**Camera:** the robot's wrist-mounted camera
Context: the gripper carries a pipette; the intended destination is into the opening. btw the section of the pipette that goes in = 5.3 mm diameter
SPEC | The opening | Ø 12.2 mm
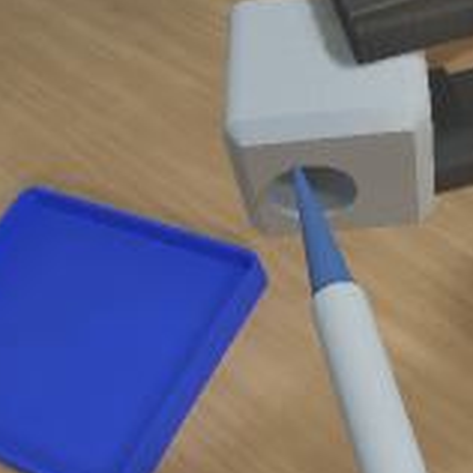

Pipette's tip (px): (295, 167)
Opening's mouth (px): (312, 192)
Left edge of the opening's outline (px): (267, 194)
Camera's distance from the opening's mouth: 14.4 cm
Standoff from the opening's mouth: 2 mm
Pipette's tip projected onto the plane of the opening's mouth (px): (295, 152)
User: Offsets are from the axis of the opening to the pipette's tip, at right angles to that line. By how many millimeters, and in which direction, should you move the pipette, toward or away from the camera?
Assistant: 9 mm away from the camera
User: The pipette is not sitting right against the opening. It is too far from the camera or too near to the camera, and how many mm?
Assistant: Too near to the camera, by 9 mm.
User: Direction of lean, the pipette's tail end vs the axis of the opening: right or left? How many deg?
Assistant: Right, 11°
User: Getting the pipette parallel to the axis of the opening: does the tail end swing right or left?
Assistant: Left
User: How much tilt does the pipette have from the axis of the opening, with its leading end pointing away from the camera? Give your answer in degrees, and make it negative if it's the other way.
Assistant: 12
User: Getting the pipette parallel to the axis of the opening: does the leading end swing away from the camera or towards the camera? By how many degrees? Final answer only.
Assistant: Towards, 12°
